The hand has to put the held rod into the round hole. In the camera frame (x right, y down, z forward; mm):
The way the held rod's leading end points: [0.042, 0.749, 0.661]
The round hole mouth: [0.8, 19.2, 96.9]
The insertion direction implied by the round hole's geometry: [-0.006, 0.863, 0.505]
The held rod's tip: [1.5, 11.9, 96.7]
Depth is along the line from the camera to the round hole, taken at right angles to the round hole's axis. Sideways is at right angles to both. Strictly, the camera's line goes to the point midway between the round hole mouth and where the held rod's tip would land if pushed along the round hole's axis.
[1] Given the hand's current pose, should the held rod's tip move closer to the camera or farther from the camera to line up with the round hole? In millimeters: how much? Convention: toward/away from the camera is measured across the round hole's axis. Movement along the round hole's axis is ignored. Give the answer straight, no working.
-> 3.5 mm closer
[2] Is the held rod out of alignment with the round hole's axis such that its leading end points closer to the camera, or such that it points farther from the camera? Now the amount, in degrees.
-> 11° farther
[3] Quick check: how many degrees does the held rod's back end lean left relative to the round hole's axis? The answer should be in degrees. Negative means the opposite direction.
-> 3
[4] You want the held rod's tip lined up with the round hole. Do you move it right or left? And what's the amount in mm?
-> 0.6 mm left
